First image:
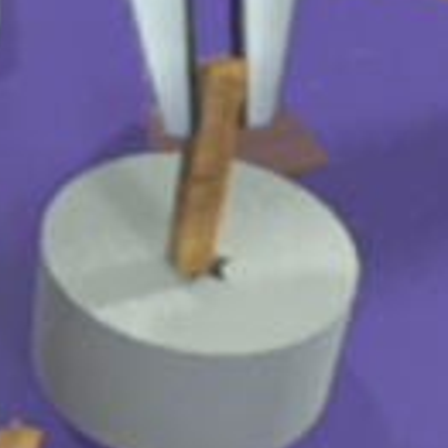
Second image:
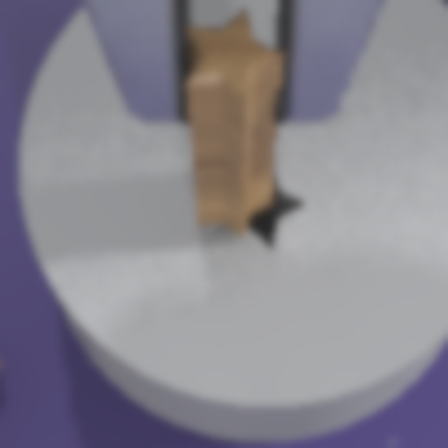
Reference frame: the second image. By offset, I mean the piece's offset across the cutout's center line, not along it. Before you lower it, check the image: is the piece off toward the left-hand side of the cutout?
Yes
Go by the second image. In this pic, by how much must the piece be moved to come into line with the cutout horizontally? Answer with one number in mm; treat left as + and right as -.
-3.6 mm
